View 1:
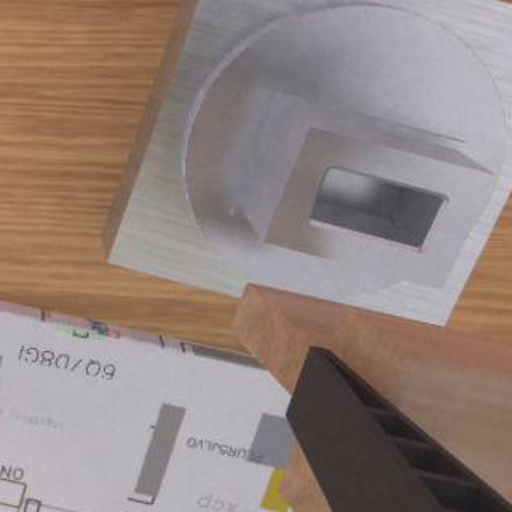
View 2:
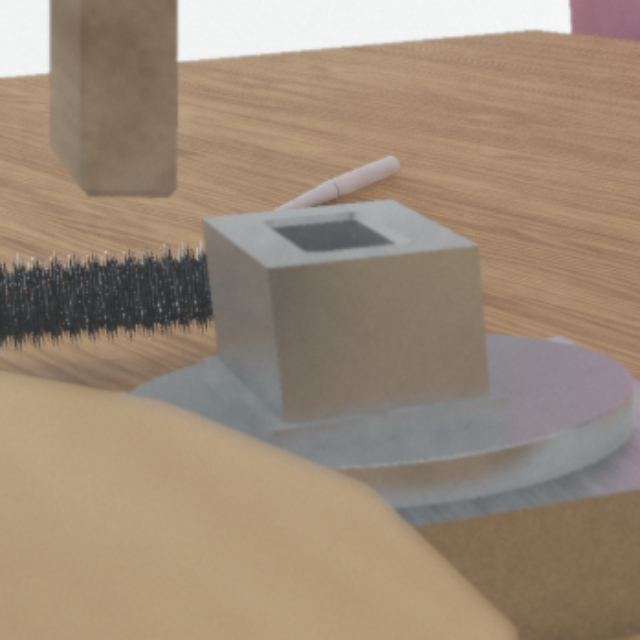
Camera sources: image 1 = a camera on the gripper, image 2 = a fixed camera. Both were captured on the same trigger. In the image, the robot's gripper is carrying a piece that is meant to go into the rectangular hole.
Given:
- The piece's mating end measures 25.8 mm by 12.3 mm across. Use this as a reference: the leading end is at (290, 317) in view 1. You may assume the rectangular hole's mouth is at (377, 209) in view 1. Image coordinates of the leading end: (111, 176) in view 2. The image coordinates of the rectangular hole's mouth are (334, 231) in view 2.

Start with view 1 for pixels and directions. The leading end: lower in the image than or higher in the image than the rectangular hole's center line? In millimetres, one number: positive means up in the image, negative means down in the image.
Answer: -23.7
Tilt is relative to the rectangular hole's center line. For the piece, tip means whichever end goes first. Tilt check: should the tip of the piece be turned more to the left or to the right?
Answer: right
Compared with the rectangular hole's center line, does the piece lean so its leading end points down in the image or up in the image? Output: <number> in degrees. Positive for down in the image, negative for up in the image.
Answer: 5.1
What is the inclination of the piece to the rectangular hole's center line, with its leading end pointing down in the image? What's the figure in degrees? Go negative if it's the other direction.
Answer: 5.1
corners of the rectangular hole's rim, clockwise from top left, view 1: (330, 168), (446, 199), (422, 250), (309, 220)
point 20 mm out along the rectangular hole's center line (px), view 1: (410, 241)
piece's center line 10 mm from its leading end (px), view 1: (309, 333)
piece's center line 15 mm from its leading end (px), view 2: (111, 67)
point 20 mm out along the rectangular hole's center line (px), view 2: (320, 86)
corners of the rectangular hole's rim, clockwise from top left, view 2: (268, 221), (354, 212), (405, 241), (312, 251)
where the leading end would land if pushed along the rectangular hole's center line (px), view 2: (119, 237)
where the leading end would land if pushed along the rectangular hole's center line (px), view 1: (281, 302)
